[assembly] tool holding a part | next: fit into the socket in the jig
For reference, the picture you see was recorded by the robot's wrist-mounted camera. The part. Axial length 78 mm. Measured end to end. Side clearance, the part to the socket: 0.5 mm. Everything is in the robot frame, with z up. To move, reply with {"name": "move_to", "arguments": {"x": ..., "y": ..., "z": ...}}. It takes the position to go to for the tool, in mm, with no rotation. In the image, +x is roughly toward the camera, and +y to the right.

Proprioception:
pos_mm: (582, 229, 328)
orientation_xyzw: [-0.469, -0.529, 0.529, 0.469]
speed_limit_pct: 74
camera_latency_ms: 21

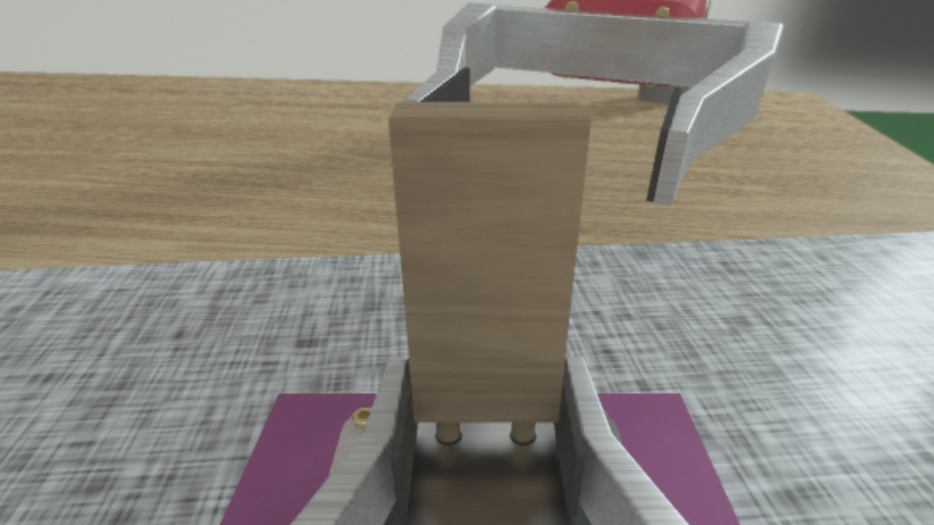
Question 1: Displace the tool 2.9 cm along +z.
{"name": "move_to", "arguments": {"x": 582, "y": 229, "z": 357}}
